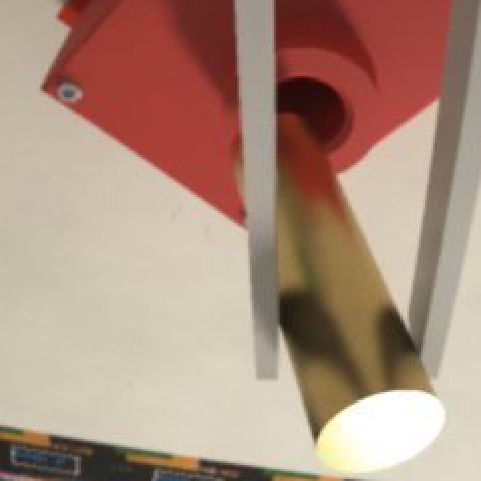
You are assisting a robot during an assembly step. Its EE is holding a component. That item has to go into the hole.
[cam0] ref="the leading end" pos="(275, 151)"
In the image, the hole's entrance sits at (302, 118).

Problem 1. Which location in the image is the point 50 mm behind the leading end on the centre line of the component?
(344, 334)
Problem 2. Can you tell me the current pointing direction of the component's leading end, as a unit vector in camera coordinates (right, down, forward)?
[-0.23, -0.73, 0.64]
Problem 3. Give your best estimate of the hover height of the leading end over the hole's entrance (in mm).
9.0 mm
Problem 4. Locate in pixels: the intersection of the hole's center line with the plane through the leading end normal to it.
(302, 143)
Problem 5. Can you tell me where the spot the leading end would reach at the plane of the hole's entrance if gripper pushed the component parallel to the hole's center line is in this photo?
(275, 126)
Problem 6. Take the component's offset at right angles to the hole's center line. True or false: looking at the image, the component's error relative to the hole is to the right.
False
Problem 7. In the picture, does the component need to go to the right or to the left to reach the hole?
It needs to go to the right.
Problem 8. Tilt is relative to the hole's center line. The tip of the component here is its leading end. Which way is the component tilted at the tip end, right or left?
Left
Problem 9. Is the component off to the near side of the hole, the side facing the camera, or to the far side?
far
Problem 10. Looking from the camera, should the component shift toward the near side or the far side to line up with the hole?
Near side
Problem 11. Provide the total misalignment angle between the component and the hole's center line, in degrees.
13°
